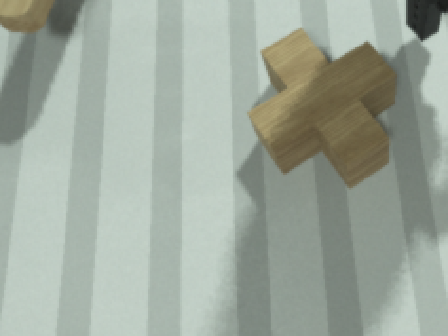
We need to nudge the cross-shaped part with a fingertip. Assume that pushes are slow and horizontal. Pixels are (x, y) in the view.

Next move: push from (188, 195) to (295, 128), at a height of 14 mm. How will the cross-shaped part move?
It slides along with almost no turn.
